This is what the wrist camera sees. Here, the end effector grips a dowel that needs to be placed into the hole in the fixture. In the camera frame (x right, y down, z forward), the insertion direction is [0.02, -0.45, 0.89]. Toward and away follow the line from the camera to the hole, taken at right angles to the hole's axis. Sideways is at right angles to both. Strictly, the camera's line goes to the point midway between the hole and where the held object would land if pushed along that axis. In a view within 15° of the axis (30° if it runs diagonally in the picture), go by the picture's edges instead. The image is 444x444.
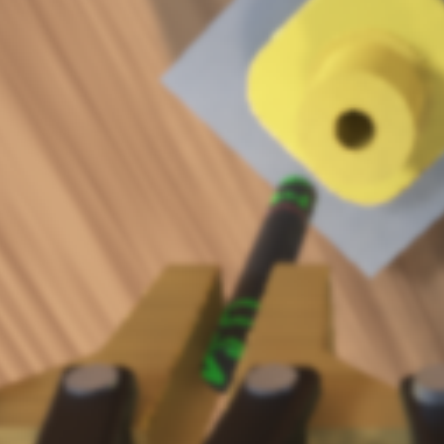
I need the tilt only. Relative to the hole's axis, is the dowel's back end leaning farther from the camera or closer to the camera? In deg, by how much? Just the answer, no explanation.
2 deg farther
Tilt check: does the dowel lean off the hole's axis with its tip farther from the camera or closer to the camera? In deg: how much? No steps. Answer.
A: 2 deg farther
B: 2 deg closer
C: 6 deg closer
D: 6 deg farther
B
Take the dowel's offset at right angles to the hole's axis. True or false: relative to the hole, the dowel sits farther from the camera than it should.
True
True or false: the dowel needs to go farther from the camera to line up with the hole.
False
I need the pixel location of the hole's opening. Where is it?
[354, 130]
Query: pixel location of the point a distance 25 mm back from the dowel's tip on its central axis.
[268, 270]
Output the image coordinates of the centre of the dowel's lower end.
[296, 194]
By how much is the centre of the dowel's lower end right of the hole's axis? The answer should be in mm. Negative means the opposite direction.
-3.8
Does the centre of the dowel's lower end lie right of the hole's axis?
no
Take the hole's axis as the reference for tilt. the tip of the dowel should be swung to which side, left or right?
right
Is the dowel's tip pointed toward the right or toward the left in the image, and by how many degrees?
Toward the left, 2°
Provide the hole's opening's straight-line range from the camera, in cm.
19.1 cm
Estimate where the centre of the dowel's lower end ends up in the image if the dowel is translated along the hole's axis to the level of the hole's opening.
[321, 145]
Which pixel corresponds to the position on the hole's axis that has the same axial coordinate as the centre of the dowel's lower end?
[334, 177]
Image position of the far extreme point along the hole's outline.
[346, 149]
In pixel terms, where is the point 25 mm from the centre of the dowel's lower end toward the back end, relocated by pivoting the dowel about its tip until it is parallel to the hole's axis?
[264, 260]
